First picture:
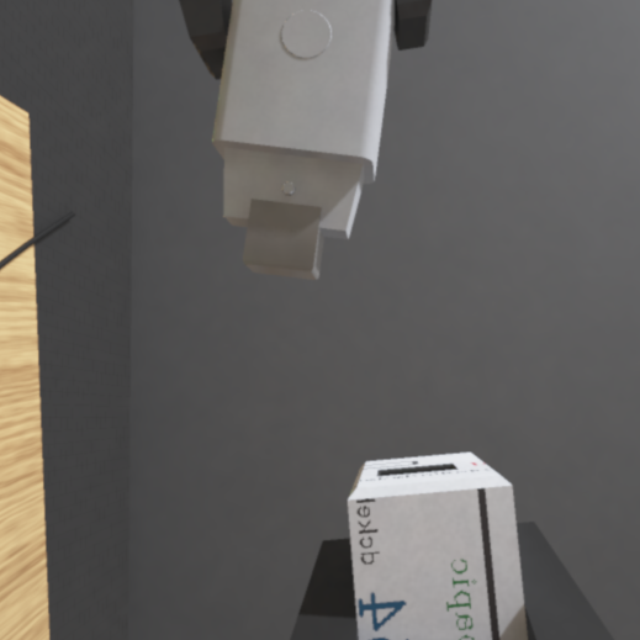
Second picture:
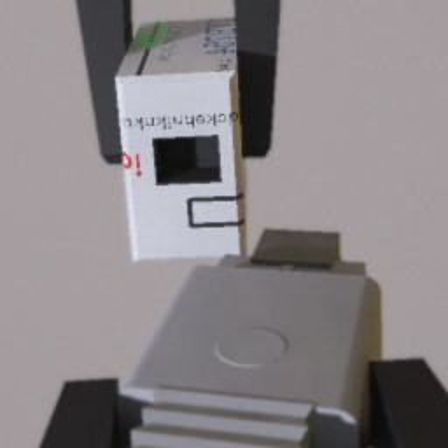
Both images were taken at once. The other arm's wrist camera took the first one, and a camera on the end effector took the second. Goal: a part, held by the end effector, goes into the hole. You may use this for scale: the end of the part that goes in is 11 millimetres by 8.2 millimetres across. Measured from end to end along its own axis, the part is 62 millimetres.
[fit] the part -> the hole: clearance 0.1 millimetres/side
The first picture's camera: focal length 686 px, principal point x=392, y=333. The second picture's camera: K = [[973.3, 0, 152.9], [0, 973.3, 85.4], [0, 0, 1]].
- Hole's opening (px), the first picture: x=416, y=469
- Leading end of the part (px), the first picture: x=281, y=272
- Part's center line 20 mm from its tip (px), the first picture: x=298, y=151
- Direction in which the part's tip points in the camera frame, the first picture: [-0.12, 0.99, -0.09]
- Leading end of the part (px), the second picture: x=303, y=254
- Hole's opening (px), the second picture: x=187, y=160
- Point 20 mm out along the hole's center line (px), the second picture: x=180, y=205
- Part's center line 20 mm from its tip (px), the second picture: x=279, y=325
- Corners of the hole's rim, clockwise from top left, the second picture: x=154, y=139, x=217, y=136, x=219, y=181, x=157, y=183
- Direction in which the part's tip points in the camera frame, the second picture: [0.29, -0.29, 0.91]
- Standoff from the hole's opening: 32.5 mm
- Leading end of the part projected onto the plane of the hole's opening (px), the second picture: x=292, y=172
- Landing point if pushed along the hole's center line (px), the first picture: x=297, y=477
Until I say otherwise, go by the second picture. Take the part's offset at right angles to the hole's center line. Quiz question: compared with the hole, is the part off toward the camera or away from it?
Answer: Away from it
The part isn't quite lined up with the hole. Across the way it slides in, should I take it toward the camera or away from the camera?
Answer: toward
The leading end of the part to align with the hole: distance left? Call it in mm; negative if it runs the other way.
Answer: 18.7
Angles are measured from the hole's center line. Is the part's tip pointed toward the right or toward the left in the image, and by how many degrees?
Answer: Toward the right, 12°
